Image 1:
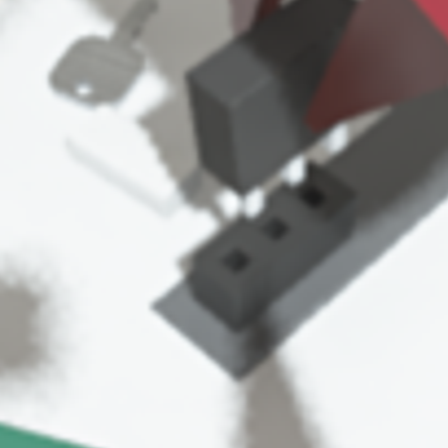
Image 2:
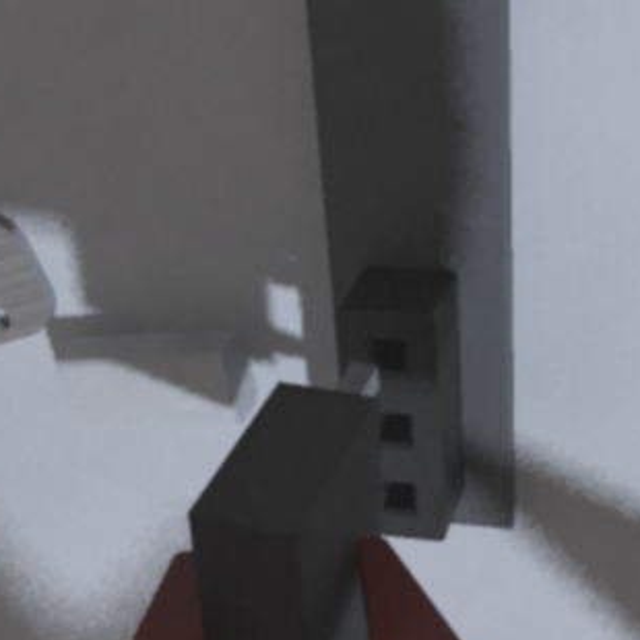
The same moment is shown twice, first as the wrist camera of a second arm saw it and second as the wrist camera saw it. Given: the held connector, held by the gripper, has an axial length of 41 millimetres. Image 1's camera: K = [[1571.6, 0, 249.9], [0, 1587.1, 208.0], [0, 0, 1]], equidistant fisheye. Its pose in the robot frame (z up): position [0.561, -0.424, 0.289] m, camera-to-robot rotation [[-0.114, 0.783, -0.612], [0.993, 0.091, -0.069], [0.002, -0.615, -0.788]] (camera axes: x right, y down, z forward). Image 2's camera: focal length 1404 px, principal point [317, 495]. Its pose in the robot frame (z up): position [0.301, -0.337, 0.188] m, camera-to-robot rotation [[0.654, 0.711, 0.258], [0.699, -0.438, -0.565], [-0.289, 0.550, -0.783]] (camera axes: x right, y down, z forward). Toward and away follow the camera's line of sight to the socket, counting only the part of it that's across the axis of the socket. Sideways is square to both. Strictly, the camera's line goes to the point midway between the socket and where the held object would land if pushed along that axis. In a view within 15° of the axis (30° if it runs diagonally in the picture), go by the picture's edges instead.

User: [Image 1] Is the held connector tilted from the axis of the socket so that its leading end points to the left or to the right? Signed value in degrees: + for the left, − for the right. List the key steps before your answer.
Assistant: Leading end at [292, 175]
30 mm back along its center line: [282, 77]
If it were straight, that would be at [295, 78]
The difference has a component of 13.0 px to the left
At about 5.07 px/mm, that's 13.0 / 5.07 = 2.6 mm
Its tail end leans asin(2.6 / 30) = 5° that way, so its leading end points to the right
Final answer: -5
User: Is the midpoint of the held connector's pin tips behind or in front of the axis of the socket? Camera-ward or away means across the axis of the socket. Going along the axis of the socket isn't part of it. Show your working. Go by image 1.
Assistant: Image 1: leading end at [292, 175], socket at [275, 225]
Image 2: leading end at [367, 448], socket at [392, 430]
Let g be the gap along the axis, d the offset away from image 1's camera, and s the offset to the right in image 1
s ≈ 3.3 mm
In image 1 it looks 10.6 mm out along the axis: 0.61 g + 0.79 d - 0.01 s = 10.6
In image 2 it looks 3.7 mm out along the axis: 0.57 g - 0.32 d - 0.76 s = 3.7
Solving: g = 12.9 mm, d = 3.5 mm
Final answer: behind
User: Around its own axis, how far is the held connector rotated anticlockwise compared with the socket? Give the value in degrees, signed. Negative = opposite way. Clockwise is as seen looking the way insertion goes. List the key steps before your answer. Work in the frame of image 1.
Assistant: Across its leading end, its midline runs from [243, 212] to [338, 139]
Matched to the socket, that would run from [246, 214] to [336, 137]
So it's rolled about 4° clockwise
Final answer: -4
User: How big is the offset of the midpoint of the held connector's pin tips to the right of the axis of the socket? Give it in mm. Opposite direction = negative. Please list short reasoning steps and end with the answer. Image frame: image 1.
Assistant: Leading end at [292, 175], socket at [275, 225]
Gap along the axis ≈ 12.9 mm
Pushed straight in, it lands at [290, 213]
Its miss has a component of 15.3 px to the right
Scale that way ≈ 4.59 px/mm
Offset = 15.3 / 4.59 = 3.3 mm
Final answer: 3.3
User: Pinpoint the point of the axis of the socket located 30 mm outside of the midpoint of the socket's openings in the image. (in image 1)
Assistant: [277, 134]
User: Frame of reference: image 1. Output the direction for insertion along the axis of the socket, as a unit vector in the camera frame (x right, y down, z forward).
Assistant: [0.00, 0.62, 0.79]
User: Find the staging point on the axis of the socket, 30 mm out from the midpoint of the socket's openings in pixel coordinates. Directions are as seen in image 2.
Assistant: [335, 549]
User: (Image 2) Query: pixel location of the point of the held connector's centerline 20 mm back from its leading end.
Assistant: [317, 537]
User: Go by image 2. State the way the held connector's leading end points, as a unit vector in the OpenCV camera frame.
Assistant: [0.35, -0.59, 0.73]
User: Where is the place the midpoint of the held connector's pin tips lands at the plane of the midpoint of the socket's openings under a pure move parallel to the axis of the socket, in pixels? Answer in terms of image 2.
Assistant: [390, 401]
